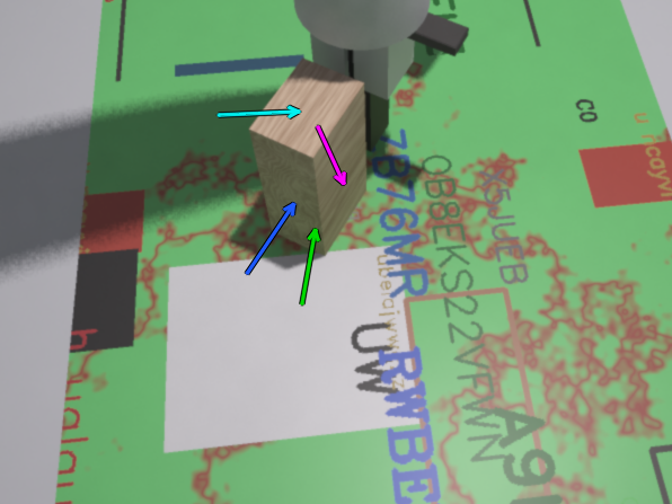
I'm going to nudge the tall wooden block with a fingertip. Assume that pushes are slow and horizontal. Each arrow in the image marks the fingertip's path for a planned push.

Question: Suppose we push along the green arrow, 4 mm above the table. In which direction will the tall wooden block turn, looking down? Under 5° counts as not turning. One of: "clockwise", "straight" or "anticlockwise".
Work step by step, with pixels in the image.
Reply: The push goes from [302, 303] to [315, 230].
In the image, it goes mostly up.
The center of mass is at [314, 163]. Projected to the push's height, it's at [319, 205].
The push's line passes through the center of mass.
Pushing up, through the center of mass, slides it with almost no turn.
Answer: straight
